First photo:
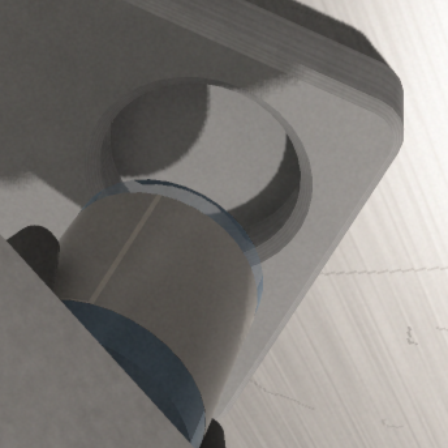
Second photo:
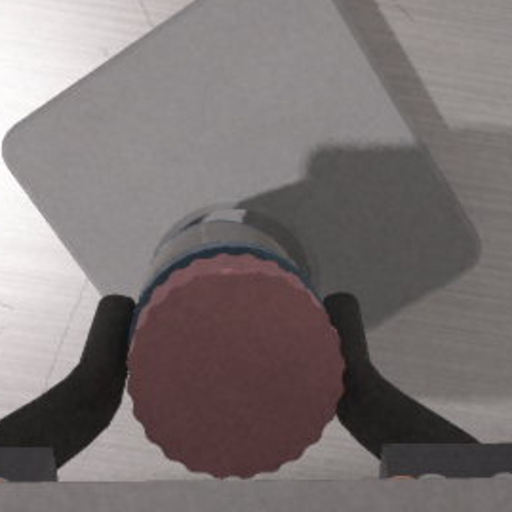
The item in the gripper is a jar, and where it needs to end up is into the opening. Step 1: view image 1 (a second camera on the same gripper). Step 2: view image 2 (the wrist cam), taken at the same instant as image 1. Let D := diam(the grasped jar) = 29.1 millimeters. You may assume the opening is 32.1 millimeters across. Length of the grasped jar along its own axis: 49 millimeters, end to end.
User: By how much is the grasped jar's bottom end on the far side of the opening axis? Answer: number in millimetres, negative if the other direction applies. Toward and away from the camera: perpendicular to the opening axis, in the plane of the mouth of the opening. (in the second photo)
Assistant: -2.8
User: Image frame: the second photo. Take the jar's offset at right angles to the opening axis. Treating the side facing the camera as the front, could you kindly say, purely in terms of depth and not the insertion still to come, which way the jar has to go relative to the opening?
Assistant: Toward the back
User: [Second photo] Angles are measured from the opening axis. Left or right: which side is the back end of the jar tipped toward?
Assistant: Right
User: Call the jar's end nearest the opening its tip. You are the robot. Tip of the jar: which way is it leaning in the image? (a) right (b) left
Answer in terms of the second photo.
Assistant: b
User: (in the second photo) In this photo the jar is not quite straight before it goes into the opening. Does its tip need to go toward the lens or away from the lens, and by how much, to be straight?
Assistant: Toward the lens, 7.1°
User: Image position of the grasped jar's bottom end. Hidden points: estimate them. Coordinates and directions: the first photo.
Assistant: [169, 259]
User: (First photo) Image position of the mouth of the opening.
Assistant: [196, 182]
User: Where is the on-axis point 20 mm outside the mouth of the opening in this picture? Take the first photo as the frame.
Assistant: [173, 258]
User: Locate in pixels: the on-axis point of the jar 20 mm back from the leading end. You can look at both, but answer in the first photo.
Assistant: [120, 345]
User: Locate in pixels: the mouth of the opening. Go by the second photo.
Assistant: [234, 286]
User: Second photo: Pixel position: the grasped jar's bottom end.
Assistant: [221, 296]
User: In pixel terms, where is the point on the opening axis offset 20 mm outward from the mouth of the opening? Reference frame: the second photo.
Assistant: [231, 319]
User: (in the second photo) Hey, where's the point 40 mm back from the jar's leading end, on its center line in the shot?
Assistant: [233, 356]
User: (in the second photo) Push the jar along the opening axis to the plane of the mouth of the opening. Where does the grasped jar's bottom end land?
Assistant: [224, 272]
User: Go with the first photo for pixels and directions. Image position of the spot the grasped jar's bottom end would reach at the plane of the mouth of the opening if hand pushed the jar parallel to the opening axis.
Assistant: [187, 200]
